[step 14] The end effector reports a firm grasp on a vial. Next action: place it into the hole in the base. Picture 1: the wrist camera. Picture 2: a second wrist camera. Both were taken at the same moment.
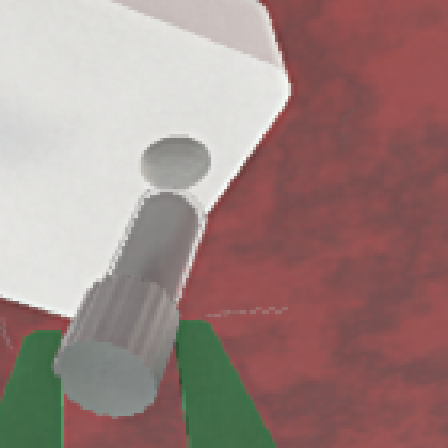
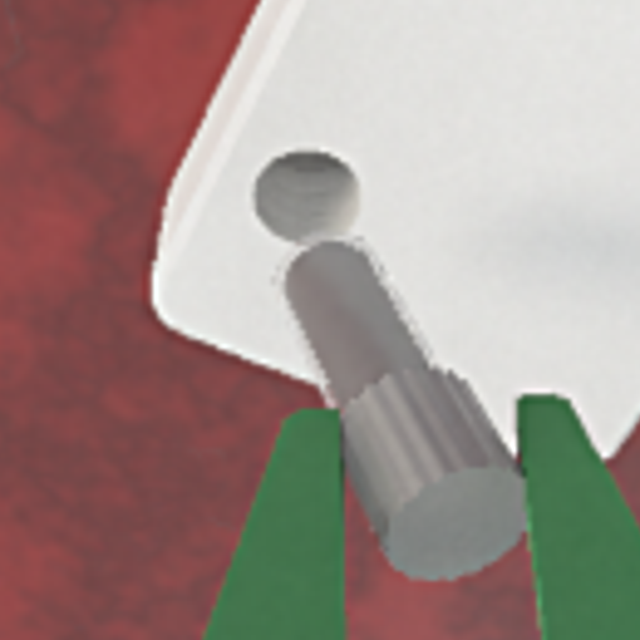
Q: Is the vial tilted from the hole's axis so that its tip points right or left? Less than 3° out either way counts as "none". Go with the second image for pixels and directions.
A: Left
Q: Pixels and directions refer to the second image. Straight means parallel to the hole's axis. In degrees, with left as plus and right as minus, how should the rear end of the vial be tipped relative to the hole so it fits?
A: +19°
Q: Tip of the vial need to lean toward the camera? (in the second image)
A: No
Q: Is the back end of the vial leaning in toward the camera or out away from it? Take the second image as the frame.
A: away
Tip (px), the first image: [171, 211]
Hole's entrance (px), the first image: [175, 163]
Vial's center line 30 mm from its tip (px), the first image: [122, 335]
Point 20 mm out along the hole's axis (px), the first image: [186, 246]
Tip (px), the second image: [322, 270]
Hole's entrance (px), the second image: [307, 198]
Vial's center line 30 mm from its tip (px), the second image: [424, 458]
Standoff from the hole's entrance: 13 mm
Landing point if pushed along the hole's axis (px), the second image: [323, 208]
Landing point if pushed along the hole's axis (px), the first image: [164, 158]
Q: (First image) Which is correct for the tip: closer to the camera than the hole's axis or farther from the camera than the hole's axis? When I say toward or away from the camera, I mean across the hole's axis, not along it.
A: Closer
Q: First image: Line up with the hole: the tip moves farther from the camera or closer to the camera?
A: Farther
